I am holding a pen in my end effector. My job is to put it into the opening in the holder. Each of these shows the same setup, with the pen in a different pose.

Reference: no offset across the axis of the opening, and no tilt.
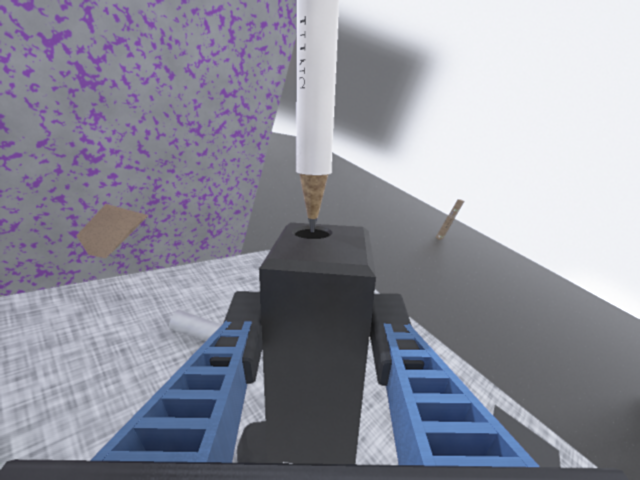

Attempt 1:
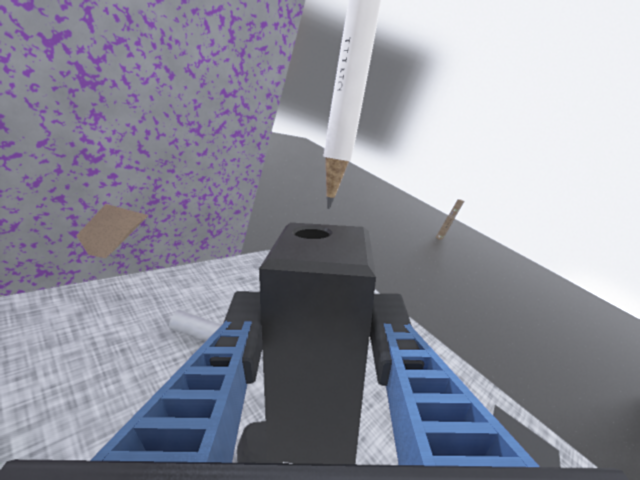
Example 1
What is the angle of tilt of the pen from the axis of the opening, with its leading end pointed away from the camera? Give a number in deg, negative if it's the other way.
-5.0

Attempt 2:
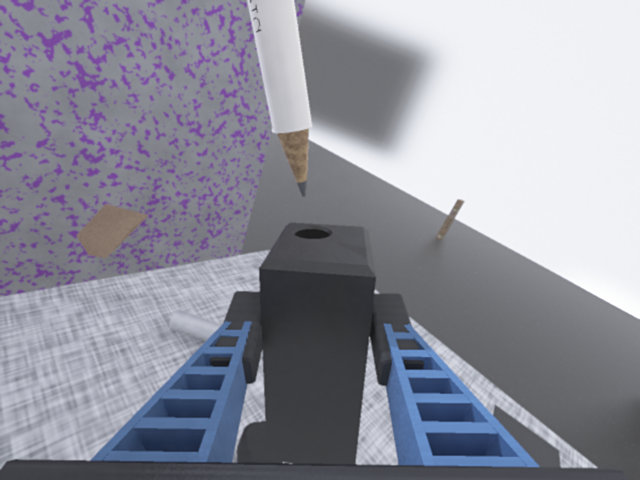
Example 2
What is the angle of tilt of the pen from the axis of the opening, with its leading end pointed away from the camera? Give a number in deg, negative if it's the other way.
5.3

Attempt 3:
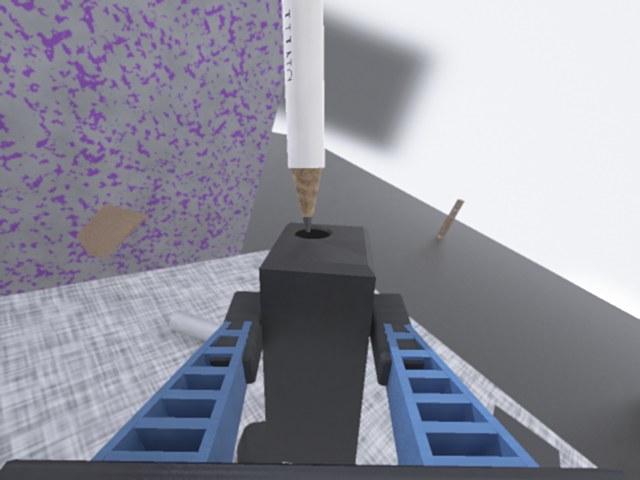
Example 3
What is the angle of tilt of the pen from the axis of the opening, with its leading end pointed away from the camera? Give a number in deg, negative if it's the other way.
-7.0

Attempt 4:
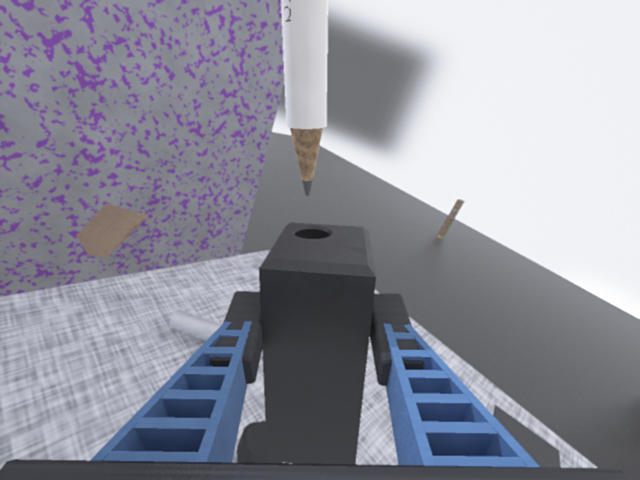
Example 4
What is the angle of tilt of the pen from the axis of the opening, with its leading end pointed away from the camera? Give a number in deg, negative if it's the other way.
5.6

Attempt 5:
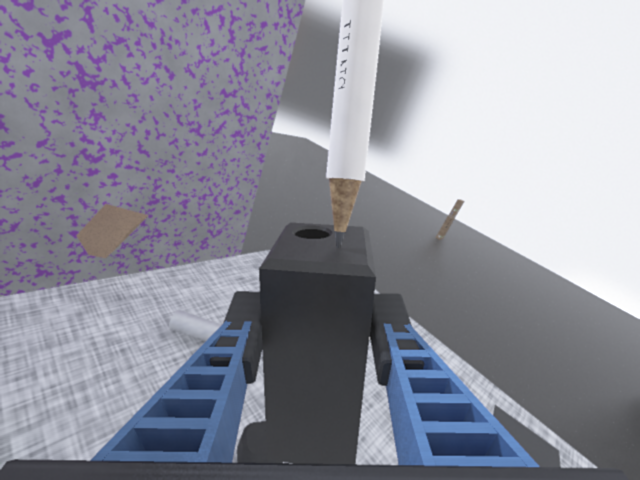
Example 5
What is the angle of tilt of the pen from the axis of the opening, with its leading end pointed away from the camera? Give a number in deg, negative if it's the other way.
-13.7

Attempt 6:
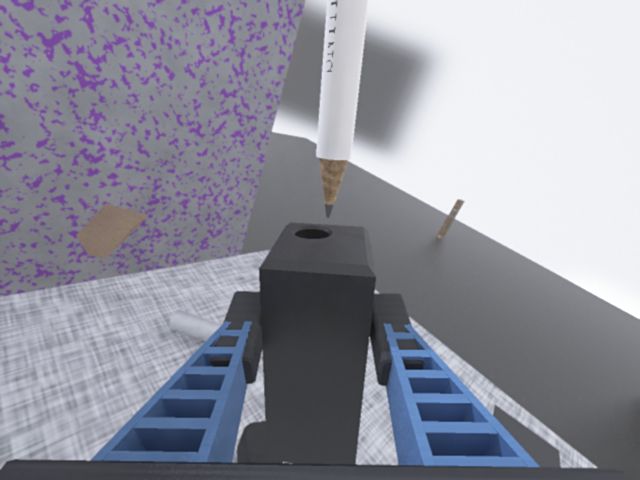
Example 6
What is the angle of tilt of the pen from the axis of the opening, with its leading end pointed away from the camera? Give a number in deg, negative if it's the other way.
0.8

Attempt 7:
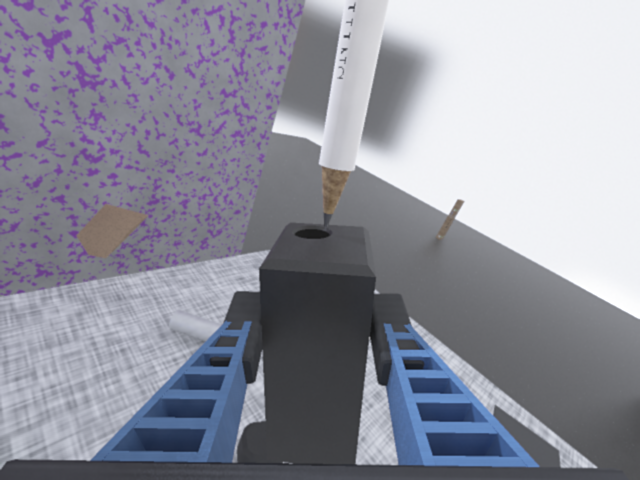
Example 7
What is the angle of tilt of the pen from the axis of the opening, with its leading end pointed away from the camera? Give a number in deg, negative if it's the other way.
2.1
